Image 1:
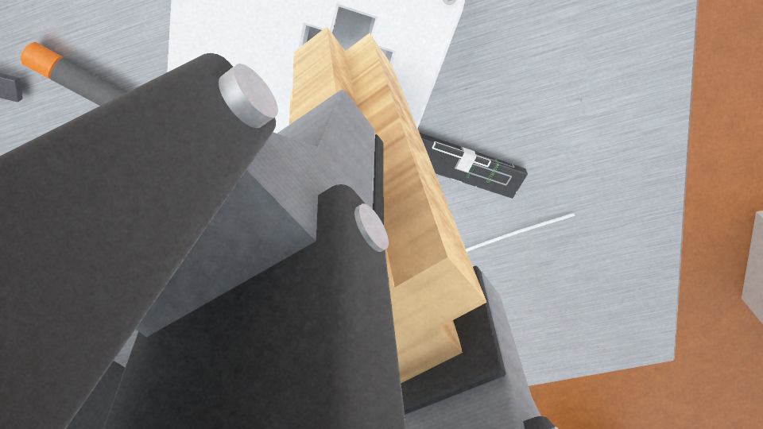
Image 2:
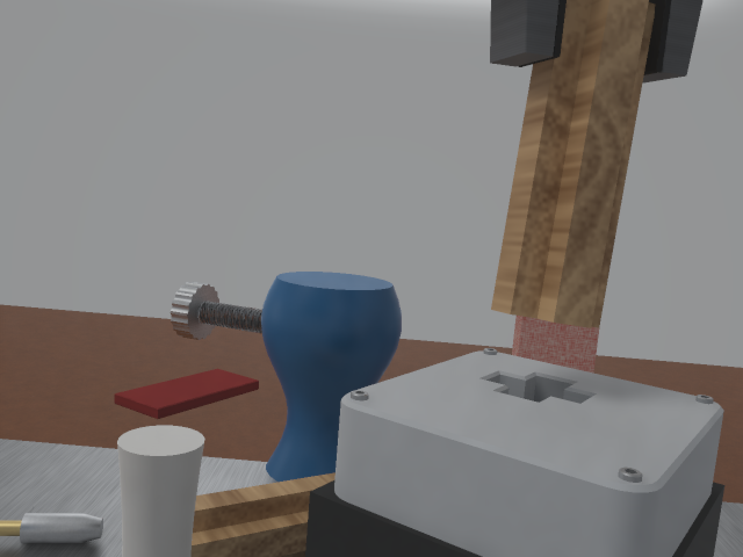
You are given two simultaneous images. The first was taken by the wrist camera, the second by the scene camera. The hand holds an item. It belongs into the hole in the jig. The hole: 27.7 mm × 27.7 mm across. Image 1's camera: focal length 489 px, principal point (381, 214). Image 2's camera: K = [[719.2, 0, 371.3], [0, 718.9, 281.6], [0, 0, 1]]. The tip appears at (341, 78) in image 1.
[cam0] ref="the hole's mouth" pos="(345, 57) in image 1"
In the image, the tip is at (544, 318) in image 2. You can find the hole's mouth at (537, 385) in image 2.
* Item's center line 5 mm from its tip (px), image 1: (342, 86)
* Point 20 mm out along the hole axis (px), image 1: (341, 80)
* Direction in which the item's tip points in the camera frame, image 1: [-0.13, -0.61, 0.78]
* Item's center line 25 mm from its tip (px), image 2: (560, 228)
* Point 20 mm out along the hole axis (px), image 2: (545, 315)
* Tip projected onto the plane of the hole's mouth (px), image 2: (536, 385)
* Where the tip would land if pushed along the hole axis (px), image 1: (345, 57)
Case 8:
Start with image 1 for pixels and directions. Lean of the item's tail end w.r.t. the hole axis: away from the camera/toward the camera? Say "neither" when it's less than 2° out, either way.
neither
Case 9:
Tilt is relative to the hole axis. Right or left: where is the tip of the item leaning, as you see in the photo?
left
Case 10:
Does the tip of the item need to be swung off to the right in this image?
Yes.
